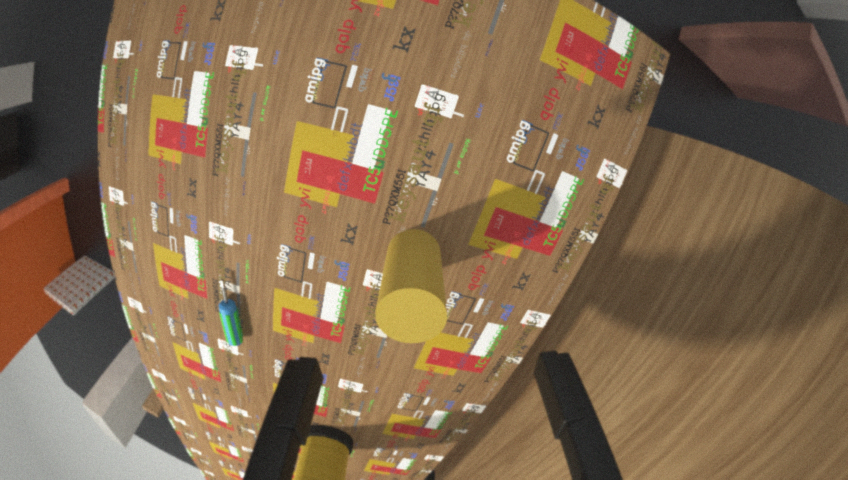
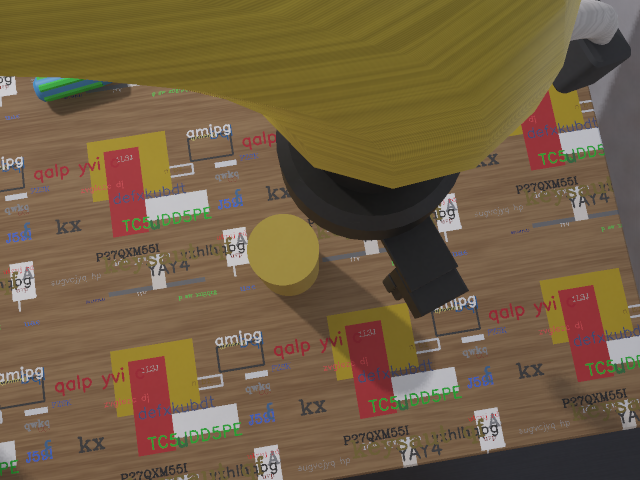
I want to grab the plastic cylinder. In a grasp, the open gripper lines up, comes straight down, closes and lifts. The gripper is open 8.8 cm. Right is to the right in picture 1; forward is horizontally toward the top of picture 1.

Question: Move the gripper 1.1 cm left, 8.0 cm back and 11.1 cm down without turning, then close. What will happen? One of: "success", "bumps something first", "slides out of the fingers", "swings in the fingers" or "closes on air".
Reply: closes on air

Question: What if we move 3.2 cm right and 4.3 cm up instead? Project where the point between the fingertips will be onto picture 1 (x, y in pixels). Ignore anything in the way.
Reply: [531, 462]

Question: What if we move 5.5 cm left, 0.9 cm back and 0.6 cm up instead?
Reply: [297, 389]
